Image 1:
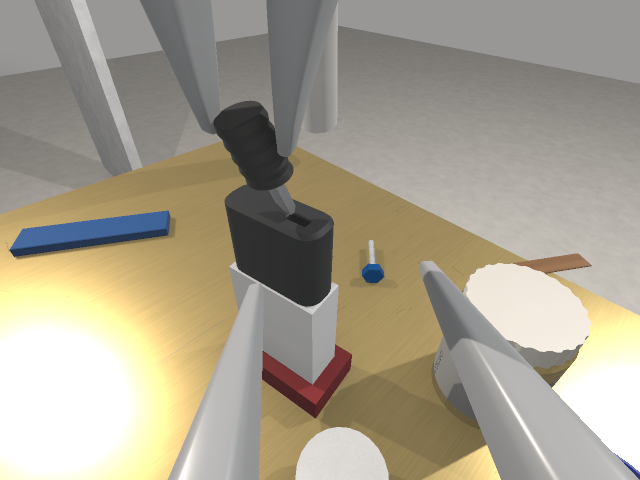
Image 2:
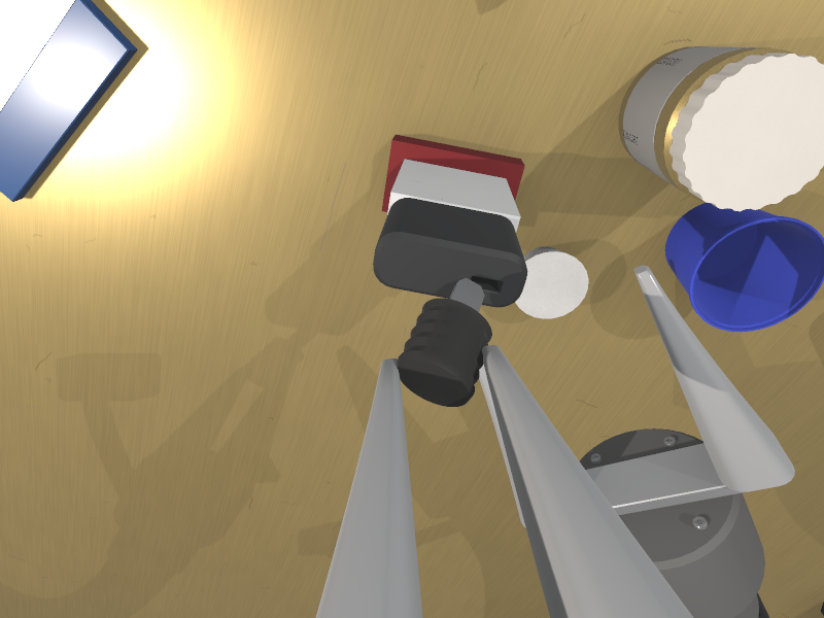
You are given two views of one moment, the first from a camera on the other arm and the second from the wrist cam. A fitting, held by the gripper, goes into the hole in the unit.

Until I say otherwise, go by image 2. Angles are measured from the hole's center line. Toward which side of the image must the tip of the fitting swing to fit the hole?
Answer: Left

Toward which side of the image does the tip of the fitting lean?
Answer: Right

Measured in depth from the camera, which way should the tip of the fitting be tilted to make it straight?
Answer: Away from the camera

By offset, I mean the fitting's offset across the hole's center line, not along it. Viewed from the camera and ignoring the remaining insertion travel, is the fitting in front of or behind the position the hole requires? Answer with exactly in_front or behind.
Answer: in_front

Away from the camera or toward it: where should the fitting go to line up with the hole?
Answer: Away from it

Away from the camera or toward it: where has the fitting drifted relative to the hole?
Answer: Toward it

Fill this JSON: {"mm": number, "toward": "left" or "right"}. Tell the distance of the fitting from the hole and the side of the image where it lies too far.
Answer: {"mm": 4.3, "toward": "left"}

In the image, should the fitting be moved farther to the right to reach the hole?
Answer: Yes

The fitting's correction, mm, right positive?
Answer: 4.3 mm

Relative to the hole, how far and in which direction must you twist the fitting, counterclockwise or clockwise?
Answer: Twist it 16° counterclockwise.

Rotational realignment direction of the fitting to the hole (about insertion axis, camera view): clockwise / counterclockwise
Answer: counterclockwise

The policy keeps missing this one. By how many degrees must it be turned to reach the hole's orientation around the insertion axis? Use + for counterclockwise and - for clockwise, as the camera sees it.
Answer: 16°

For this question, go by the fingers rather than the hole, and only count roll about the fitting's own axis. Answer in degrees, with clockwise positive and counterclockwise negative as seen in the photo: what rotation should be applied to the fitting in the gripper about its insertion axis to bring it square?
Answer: -28°
